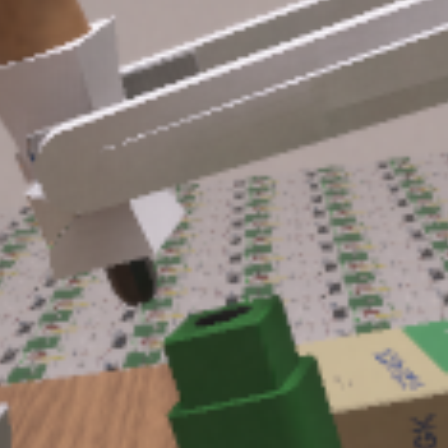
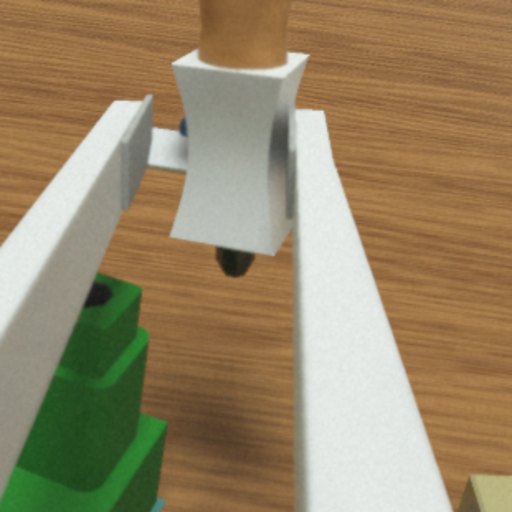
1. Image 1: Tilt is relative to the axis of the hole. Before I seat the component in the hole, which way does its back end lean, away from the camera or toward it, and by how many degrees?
Toward the camera, by 6 degrees.
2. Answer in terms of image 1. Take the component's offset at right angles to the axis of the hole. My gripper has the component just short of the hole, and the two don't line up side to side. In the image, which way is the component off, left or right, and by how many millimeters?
Left, 9.0 mm
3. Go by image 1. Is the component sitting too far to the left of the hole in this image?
Yes
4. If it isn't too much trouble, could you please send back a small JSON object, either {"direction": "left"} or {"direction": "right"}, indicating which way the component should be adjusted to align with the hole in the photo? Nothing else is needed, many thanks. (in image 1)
{"direction": "right"}
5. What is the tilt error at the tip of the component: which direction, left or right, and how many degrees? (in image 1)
Right, 3°
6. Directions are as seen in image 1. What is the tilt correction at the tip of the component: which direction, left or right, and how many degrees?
Left, 3°
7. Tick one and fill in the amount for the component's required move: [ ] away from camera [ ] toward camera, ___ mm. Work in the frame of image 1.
Toward camera, 21.9 mm
